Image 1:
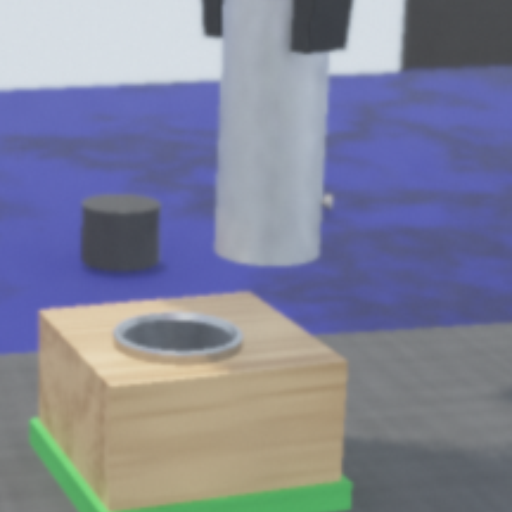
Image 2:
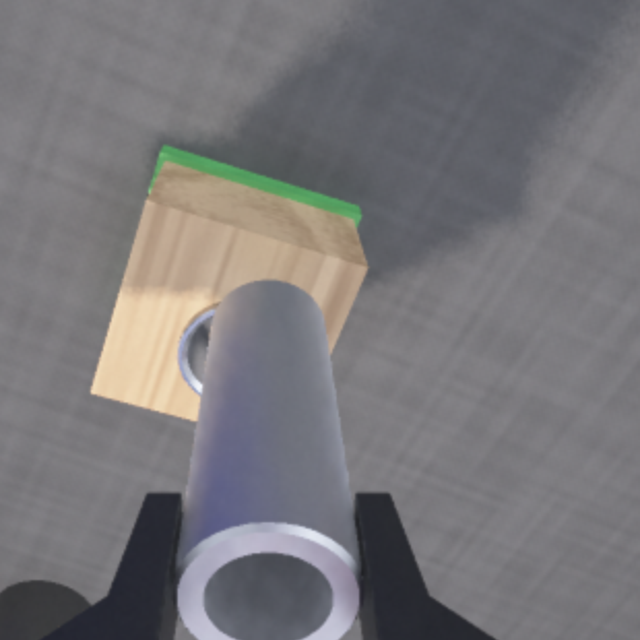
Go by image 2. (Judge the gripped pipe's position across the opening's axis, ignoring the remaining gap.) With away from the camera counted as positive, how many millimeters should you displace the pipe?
20.5 mm

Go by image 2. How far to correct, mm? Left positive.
6.7 mm
